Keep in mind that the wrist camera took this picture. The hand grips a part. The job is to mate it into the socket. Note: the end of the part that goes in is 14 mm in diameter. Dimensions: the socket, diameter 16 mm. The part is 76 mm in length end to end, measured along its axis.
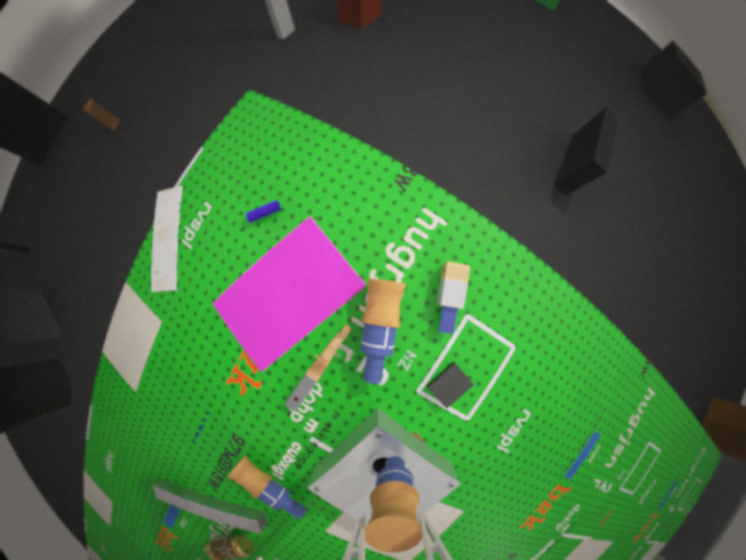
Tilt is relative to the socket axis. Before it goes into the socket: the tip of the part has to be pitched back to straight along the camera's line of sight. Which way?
Toward the lens
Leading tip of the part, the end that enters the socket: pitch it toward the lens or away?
Toward the lens
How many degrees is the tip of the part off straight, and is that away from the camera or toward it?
2°, away from the camera
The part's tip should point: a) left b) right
a
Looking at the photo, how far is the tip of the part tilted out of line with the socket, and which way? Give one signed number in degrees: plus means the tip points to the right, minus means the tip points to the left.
4°
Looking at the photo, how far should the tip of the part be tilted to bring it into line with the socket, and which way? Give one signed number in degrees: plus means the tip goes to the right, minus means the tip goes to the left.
-4°
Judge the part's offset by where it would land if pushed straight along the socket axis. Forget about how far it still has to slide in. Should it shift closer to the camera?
No
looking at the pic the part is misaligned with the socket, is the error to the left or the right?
to the right
